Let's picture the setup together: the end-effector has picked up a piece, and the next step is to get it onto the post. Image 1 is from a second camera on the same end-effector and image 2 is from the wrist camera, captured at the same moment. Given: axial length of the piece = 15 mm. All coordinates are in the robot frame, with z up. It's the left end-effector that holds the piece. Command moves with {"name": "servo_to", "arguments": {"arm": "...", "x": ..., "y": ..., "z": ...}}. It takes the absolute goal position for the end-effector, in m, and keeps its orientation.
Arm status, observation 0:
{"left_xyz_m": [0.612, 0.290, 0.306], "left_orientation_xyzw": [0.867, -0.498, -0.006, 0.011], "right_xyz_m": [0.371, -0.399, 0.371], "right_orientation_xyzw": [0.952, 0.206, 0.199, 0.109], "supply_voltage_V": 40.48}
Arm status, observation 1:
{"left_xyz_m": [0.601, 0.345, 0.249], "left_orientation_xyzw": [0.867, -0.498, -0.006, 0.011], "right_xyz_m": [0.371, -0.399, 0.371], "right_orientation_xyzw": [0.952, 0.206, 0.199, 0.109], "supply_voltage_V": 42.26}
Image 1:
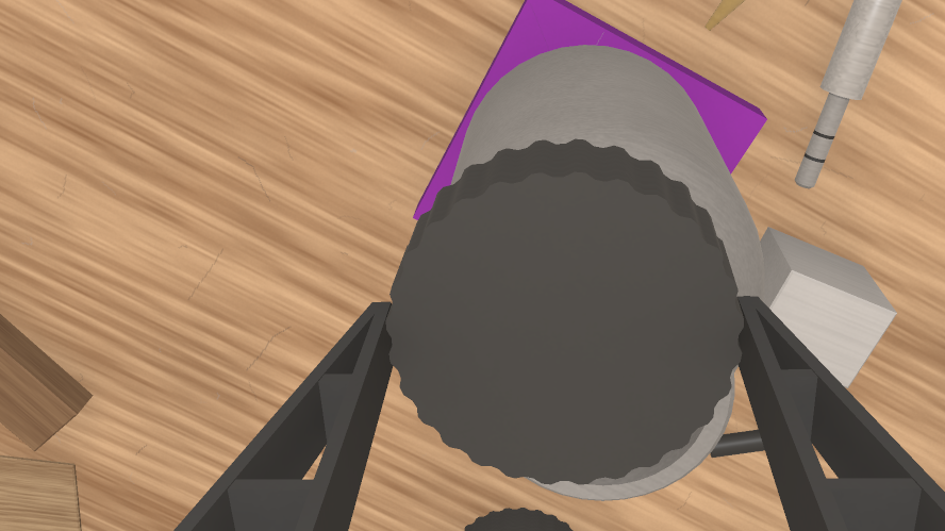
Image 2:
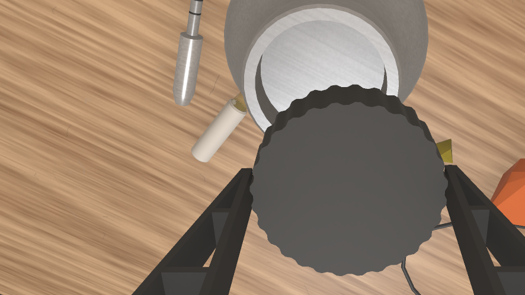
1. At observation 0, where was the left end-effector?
[0.612, 0.290, 0.306]

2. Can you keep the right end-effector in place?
{"name": "servo_to", "arguments": {"arm": "right", "x": 0.371, "y": -0.399, "z": 0.371}}
